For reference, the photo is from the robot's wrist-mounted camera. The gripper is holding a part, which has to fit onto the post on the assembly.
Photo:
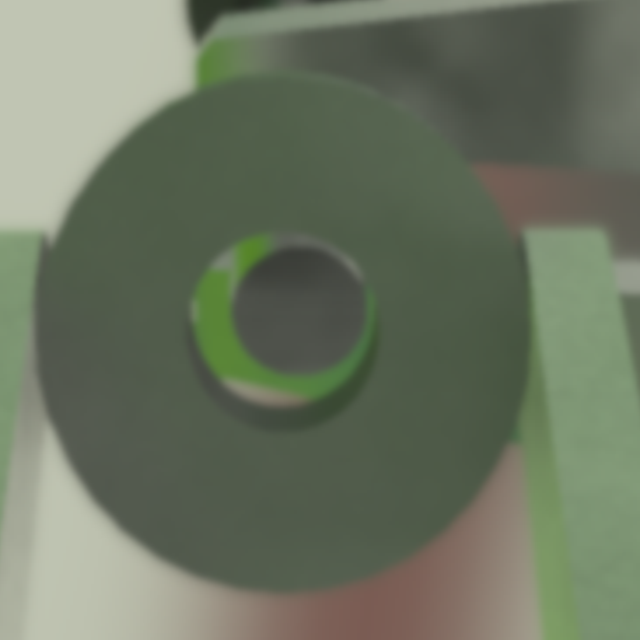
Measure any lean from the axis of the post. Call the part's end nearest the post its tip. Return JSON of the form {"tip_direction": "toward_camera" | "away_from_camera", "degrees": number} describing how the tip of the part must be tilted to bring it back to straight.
{"tip_direction": "toward_camera", "degrees": 16.8}
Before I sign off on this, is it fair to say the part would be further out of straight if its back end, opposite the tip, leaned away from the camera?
No
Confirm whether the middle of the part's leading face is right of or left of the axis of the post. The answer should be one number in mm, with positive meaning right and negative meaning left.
-0.9
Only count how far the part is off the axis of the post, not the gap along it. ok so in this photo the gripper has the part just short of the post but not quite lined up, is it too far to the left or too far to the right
too far to the left
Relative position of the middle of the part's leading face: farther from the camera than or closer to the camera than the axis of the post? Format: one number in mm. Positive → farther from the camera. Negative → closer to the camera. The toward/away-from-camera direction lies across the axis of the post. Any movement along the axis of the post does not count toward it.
-2.9
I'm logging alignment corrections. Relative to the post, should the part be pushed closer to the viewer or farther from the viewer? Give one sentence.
It should be pushed farther from the viewer.
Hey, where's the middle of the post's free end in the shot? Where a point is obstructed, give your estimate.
(299, 311)
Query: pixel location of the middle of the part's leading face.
(283, 309)
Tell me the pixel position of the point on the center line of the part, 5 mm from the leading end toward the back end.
(283, 323)
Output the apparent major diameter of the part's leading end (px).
486
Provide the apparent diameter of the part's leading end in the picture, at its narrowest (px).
465
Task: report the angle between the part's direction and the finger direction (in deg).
33.9
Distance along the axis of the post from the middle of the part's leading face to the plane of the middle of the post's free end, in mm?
6.1 mm
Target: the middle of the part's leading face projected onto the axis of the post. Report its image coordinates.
(301, 360)
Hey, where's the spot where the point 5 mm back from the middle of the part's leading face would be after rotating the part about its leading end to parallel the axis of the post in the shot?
(284, 351)
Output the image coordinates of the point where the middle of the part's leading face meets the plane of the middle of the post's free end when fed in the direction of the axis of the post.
(281, 263)
